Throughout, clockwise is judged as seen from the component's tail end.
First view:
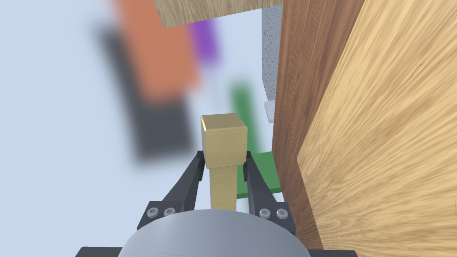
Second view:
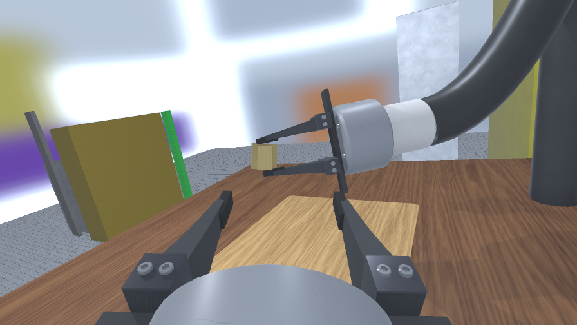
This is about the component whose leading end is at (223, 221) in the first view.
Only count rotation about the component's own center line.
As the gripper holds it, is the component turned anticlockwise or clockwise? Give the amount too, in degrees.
14° anticlockwise
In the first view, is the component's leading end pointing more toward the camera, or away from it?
away
